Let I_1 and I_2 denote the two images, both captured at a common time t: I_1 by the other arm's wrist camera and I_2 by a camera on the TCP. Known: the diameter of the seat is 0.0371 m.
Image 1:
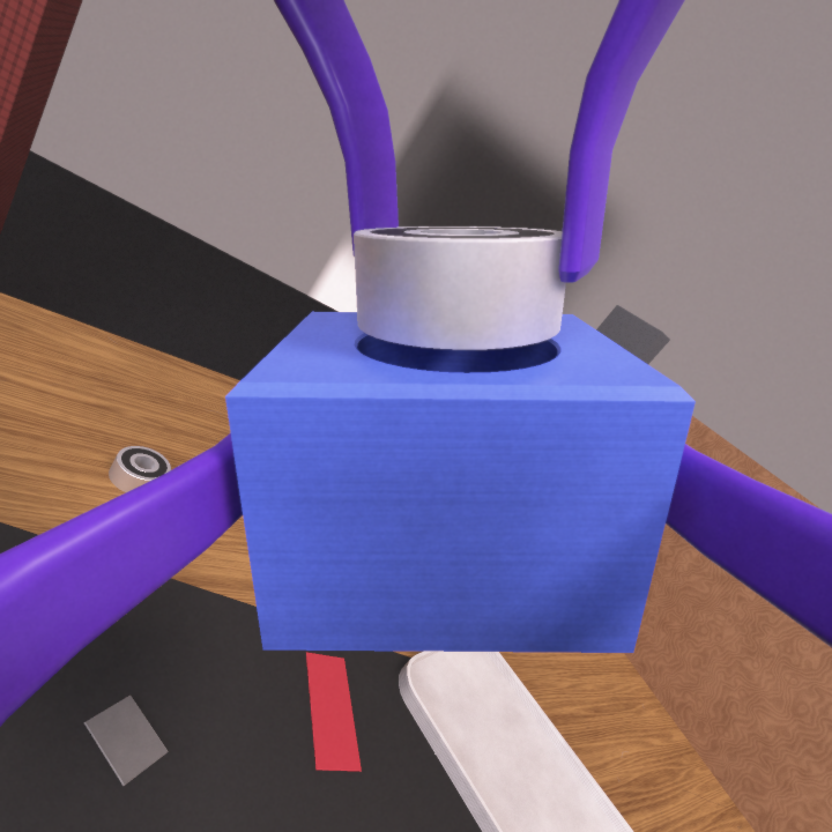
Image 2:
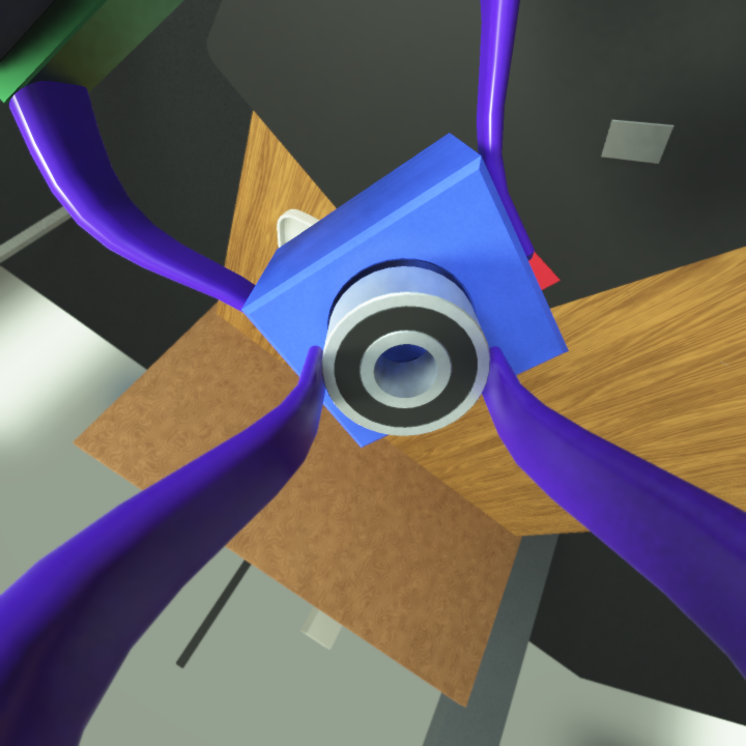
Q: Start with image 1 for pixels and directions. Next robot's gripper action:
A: It's lined up and straight, so guide it straight in.
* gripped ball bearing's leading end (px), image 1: (457, 321)
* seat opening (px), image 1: (456, 341)
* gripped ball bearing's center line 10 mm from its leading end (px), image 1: (459, 265)
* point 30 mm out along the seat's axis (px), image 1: (463, 162)
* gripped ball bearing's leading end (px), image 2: (402, 338)
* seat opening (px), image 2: (401, 330)
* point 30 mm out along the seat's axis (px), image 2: (409, 402)
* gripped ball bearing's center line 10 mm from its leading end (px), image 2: (404, 359)
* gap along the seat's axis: 3.8 mm
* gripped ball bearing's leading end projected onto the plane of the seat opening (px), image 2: (401, 331)
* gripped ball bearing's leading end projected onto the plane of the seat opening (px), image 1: (456, 341)
